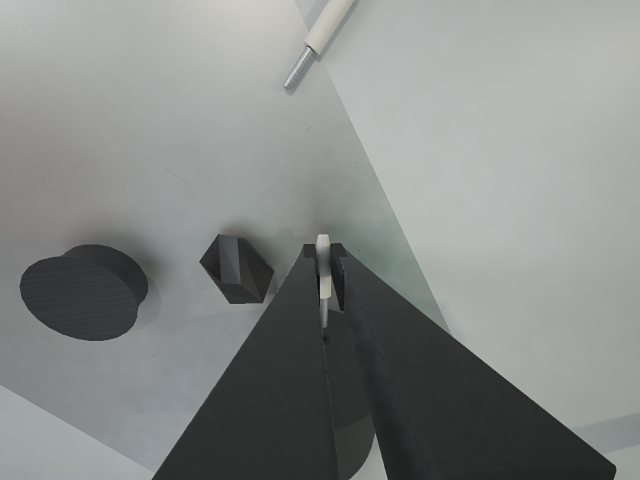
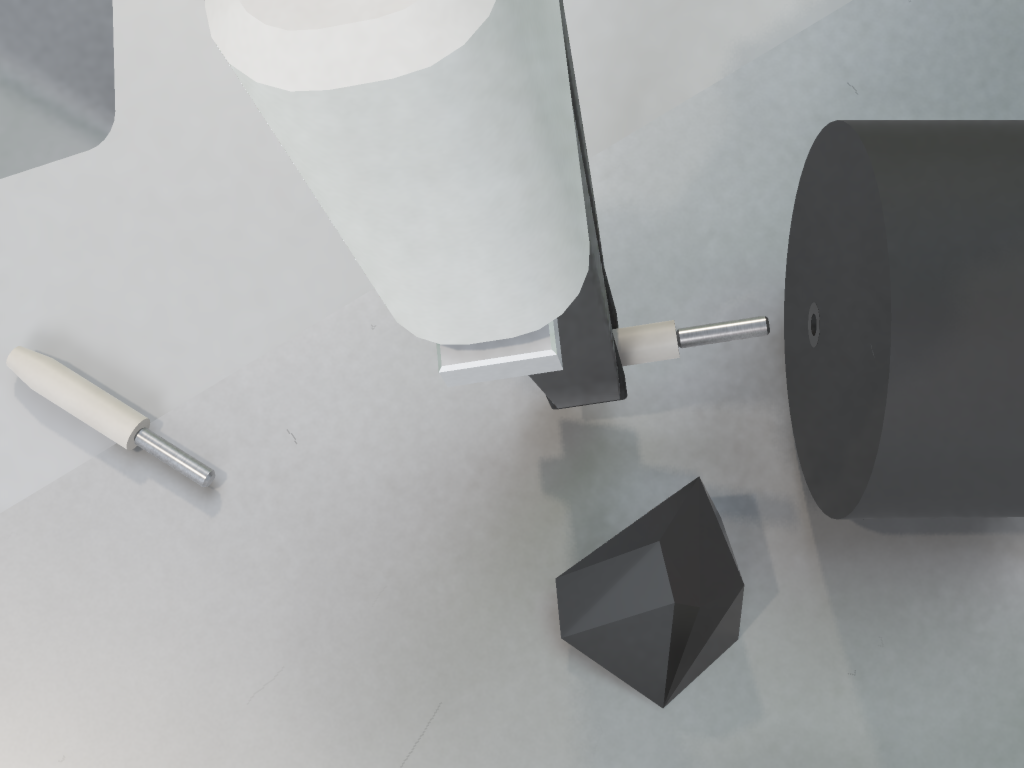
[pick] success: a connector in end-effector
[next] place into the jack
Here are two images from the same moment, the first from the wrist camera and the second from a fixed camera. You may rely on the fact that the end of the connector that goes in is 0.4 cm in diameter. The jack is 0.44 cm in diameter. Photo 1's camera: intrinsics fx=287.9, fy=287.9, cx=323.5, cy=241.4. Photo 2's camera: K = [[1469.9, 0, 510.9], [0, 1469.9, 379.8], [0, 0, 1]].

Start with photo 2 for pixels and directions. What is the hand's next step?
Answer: Swing the connector's rear end 8° toward the top of the picture and 10° to the near side, pivoting on its tip. Then guide it straight in.
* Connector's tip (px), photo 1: (323, 326)
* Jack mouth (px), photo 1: (322, 338)
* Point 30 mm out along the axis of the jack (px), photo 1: (326, 294)
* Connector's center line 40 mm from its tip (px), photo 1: (323, 254)
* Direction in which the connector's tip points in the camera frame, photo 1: [0.01, 0.97, 0.25]
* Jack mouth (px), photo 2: (814, 324)
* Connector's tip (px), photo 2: (769, 324)
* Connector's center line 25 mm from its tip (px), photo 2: (641, 344)
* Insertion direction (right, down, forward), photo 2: [1.00, -0.01, 0.05]
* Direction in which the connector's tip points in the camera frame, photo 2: [0.98, -0.15, -0.13]
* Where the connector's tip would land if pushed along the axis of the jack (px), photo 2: (814, 324)
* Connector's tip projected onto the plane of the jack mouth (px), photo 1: (322, 339)
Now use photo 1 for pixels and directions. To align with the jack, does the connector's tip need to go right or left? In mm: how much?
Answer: 0 mm
